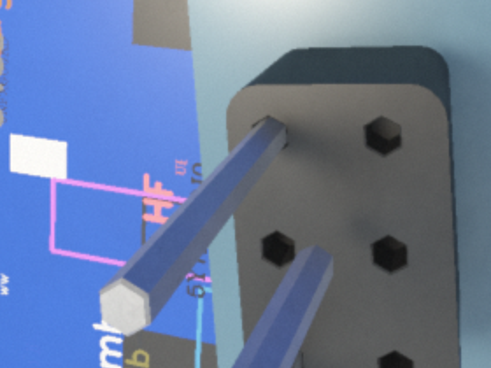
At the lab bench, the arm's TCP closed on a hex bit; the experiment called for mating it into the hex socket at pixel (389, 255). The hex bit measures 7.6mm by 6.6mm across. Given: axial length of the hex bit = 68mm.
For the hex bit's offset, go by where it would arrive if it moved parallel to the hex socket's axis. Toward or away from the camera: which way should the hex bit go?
Away from the camera
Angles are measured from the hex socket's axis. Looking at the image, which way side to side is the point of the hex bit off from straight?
Right
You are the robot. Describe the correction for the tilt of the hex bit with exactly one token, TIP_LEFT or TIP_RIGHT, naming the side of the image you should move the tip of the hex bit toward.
TIP_LEFT
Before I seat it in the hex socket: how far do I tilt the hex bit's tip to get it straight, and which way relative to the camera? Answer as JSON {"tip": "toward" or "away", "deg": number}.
{"tip": "away", "deg": 3}
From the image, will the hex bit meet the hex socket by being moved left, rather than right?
No
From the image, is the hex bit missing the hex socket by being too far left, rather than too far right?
Yes
